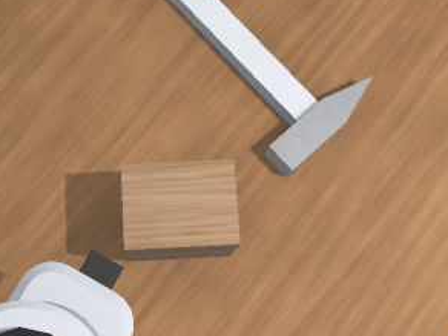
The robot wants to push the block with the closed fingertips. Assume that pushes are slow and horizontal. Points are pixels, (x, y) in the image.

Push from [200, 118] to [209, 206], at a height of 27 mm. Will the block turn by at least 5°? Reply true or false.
true

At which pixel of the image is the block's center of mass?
[178, 213]

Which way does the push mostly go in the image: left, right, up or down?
down
